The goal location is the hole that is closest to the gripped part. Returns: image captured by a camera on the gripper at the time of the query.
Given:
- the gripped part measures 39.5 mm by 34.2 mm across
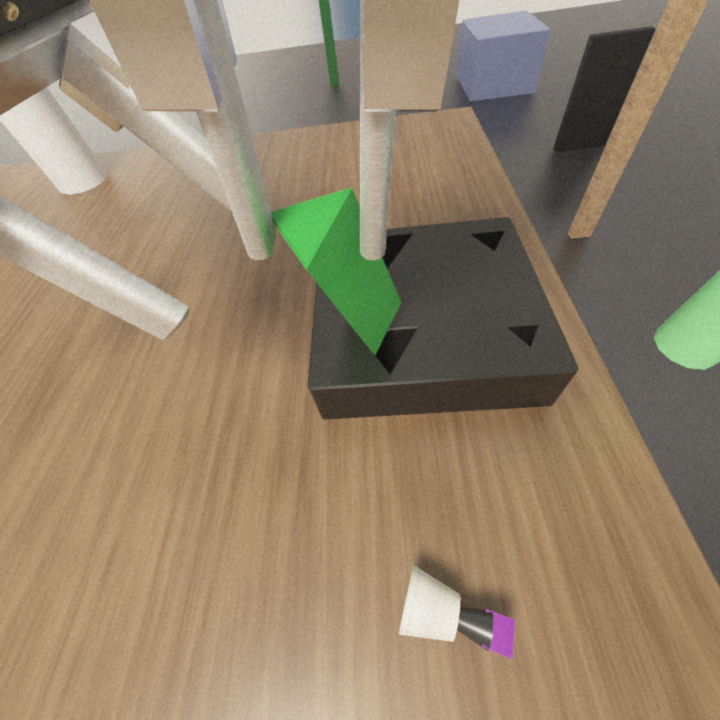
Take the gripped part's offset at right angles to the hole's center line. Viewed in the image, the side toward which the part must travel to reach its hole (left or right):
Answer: Right

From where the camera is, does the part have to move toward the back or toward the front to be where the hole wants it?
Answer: front

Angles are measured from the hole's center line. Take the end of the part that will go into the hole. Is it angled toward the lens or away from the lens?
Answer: Away from the lens

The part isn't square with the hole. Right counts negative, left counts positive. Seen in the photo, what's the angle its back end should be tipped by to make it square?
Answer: -13°

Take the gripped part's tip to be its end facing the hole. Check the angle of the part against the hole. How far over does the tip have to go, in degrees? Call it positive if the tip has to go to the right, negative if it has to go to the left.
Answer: -13°

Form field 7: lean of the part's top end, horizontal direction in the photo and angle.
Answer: Left, 13°
